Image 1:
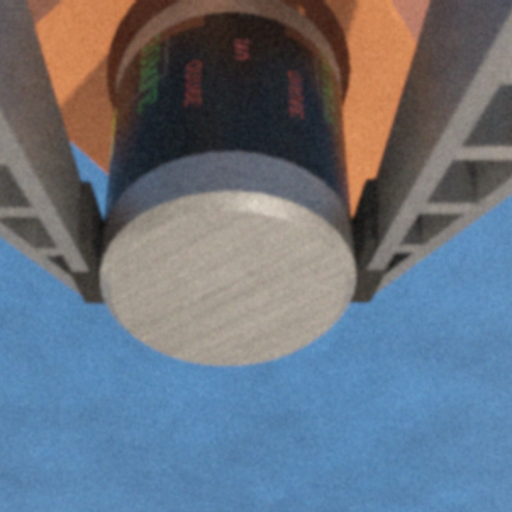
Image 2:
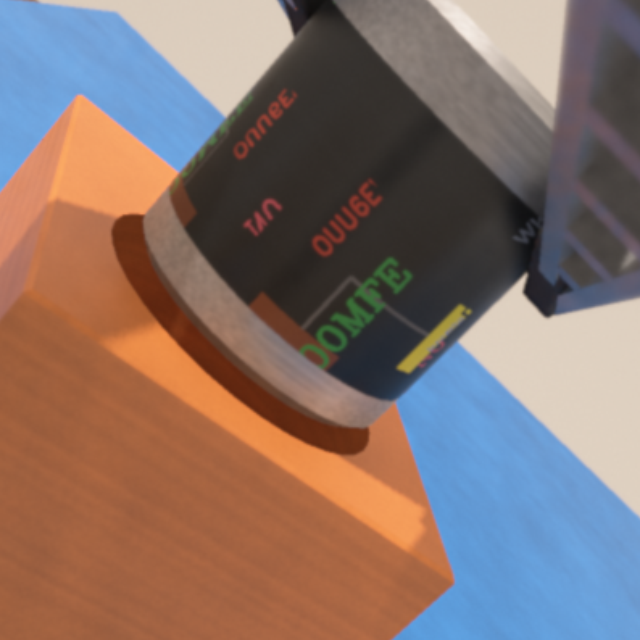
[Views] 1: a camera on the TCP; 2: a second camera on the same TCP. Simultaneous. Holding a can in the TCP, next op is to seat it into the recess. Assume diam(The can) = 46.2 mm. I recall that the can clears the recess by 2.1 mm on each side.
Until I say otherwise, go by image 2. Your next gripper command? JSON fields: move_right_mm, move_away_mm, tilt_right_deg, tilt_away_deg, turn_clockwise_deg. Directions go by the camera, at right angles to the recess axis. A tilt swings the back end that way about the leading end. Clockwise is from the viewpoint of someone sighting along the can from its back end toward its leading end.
{"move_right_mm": -0.3, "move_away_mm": -0.9, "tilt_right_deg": 0, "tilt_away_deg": 0, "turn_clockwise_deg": 0}
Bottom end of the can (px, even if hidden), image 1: (227, 95)
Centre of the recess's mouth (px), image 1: (227, 85)
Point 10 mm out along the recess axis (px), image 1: (227, 119)
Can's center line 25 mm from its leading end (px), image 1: (227, 184)
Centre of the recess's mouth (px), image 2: (249, 332)
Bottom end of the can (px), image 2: (258, 324)
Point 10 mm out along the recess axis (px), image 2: (292, 286)
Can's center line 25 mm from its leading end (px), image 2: (370, 205)
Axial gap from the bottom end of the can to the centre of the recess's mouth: 2 mm
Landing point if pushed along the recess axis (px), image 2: (251, 332)
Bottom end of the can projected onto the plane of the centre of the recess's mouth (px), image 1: (227, 89)
